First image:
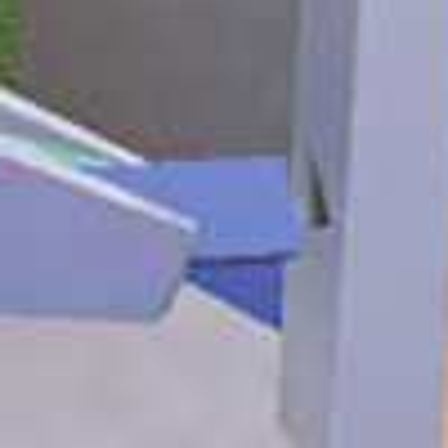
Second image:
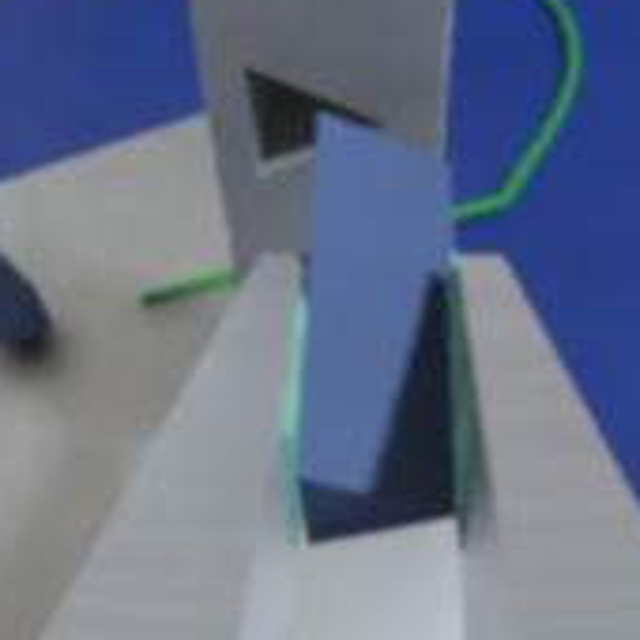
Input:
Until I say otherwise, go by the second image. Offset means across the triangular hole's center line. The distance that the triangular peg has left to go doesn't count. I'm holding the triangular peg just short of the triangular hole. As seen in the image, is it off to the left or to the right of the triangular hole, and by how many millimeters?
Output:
To the right, 9.7 mm
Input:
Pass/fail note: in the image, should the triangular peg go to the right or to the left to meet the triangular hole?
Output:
To the left
